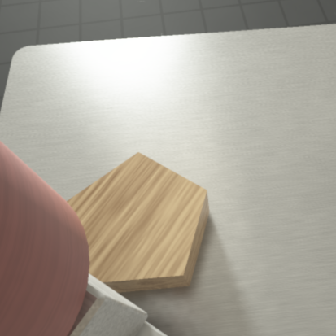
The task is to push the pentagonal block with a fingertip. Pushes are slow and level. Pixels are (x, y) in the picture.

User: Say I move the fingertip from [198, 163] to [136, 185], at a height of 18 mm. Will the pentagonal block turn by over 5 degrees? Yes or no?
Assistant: Yes

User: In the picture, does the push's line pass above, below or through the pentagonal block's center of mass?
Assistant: Above it

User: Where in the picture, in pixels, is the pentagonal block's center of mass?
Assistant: [143, 226]

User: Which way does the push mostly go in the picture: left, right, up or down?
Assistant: left
